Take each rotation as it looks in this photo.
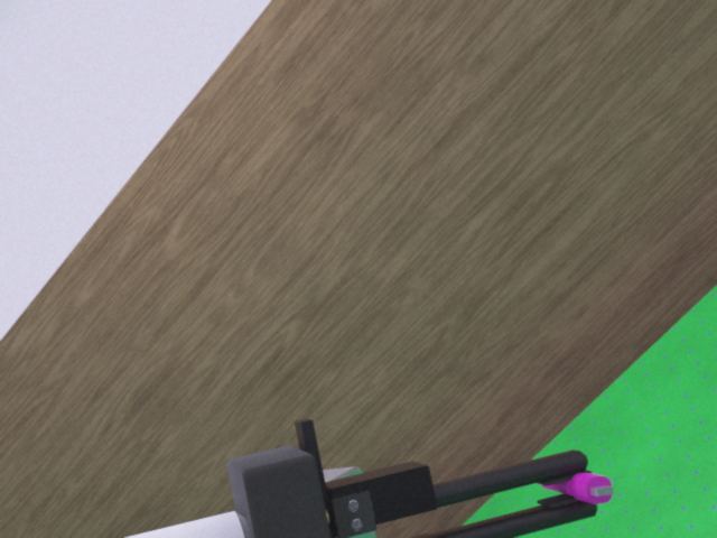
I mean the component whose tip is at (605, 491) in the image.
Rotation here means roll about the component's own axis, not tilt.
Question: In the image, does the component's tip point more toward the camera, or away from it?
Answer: toward

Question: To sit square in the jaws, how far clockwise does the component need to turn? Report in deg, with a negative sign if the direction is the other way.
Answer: -6.5

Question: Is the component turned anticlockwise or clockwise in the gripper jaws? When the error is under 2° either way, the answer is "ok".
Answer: clockwise
